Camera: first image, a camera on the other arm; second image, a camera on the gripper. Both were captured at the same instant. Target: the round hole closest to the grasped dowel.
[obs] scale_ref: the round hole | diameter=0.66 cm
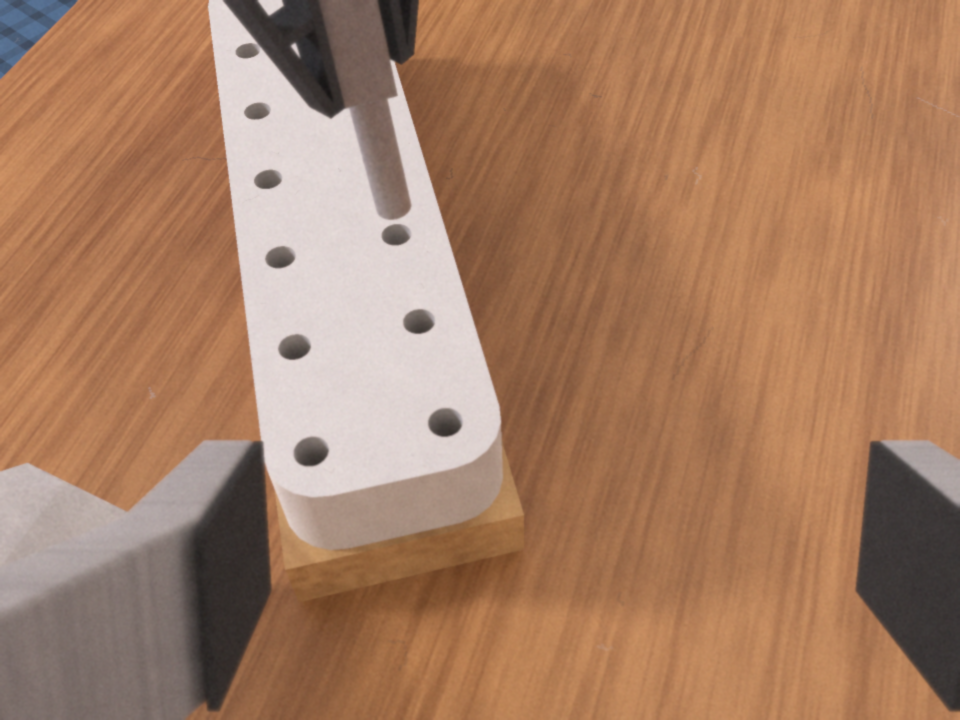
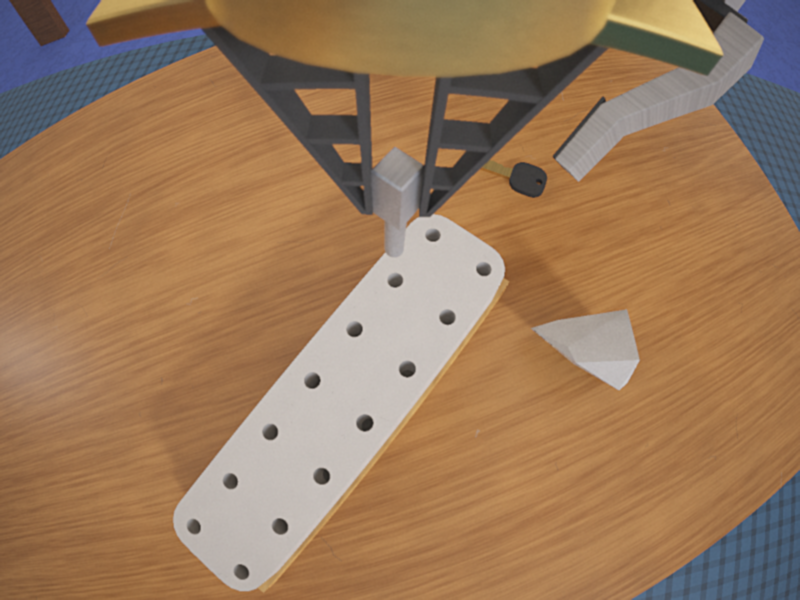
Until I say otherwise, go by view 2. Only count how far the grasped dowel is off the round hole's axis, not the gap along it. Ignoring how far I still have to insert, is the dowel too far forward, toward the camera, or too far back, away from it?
It's too far forward.
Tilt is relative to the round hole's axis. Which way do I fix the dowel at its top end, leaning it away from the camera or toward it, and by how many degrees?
Away from the camera, 3.0°
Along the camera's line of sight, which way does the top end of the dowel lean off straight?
Toward the camera
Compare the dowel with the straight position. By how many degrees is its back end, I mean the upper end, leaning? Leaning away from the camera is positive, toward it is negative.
-3.0°
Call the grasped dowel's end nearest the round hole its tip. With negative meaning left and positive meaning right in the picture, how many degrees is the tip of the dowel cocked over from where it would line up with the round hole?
-2.8°
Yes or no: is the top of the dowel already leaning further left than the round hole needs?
no
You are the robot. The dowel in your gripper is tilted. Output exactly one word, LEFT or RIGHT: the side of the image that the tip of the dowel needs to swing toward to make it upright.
RIGHT
